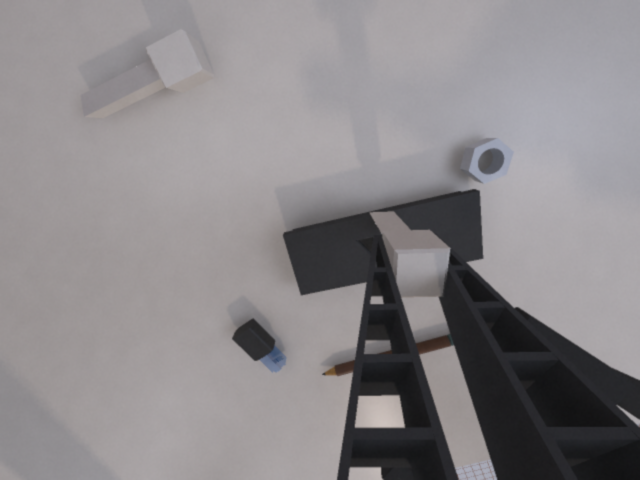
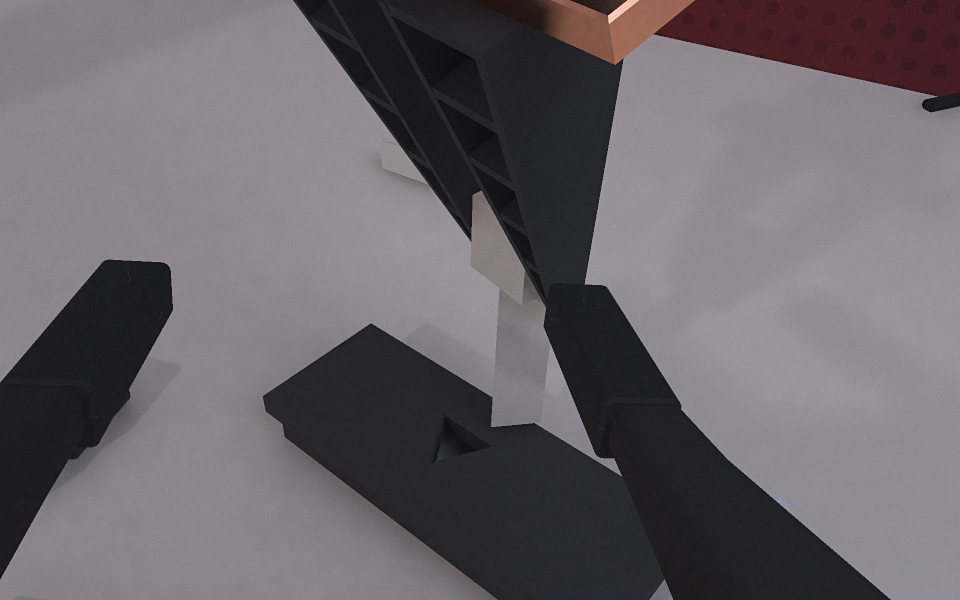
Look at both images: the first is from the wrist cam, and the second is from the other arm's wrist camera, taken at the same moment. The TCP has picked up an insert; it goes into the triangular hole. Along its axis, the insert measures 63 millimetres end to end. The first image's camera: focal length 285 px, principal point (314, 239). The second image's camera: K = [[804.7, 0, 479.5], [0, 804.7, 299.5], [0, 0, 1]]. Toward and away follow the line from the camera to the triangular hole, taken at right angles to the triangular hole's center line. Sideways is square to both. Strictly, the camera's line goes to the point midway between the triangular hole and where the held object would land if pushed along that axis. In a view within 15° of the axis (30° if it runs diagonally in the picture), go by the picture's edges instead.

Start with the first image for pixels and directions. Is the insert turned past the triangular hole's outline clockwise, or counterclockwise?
clockwise

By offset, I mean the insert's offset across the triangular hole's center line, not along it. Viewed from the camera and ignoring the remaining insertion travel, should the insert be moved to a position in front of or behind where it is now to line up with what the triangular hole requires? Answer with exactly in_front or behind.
behind

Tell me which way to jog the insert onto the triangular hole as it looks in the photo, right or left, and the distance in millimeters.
Left, 10.1 millimeters

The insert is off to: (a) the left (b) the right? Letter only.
b

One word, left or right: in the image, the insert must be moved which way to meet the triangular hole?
left
